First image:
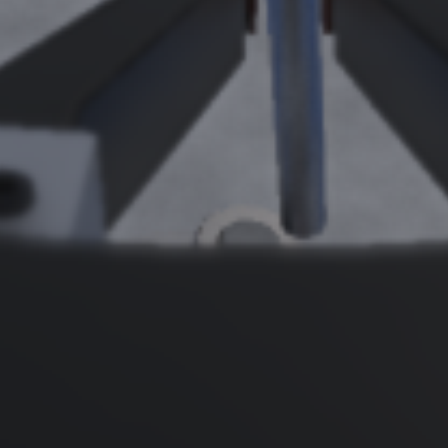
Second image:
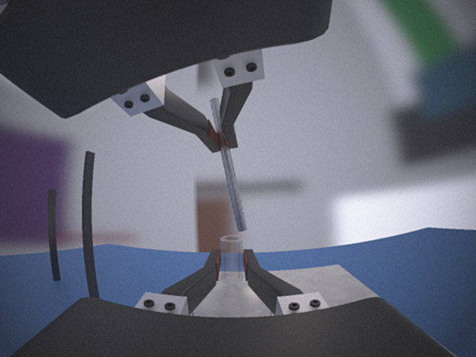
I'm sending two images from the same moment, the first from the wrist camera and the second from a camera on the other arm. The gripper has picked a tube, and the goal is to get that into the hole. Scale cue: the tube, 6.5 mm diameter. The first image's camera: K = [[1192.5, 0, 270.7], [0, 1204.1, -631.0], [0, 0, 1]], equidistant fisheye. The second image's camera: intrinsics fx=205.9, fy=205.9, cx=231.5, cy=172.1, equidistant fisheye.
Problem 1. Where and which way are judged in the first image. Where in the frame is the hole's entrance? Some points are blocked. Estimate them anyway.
[249, 245]

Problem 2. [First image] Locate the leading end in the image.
[303, 221]

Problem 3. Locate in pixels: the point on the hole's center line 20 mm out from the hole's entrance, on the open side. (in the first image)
[275, 168]

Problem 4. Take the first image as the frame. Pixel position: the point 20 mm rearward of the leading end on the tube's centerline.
[299, 136]

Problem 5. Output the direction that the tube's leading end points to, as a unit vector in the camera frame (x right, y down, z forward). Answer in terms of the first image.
[0.04, 0.97, 0.22]

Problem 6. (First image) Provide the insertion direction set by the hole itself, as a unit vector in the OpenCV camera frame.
[-0.18, 0.95, 0.25]

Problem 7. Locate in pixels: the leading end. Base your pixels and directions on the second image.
[242, 230]

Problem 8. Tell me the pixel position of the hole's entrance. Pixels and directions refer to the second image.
[232, 238]

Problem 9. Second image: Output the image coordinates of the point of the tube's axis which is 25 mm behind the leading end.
[234, 193]

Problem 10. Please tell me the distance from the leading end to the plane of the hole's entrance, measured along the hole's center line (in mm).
5.2

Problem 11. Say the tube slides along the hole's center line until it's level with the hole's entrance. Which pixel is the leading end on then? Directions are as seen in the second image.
[242, 237]

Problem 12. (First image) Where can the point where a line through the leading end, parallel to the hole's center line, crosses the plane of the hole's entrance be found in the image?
[296, 240]

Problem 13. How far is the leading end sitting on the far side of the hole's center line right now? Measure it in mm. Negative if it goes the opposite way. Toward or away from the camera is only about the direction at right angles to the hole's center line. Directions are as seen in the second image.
1.0

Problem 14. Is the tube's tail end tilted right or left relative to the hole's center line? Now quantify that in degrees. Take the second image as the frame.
12.4° left

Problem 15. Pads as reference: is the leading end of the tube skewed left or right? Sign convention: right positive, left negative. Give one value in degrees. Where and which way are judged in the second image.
1.7

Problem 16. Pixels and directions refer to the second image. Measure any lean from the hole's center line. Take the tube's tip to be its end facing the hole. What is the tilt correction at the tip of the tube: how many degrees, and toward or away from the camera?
3.4° away from the camera

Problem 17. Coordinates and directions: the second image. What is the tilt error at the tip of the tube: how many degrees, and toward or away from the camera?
3.4° toward the camera

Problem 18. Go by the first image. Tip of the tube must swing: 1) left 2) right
1

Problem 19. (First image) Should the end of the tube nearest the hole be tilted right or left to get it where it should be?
left

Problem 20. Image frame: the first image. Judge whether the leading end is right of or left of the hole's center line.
Right
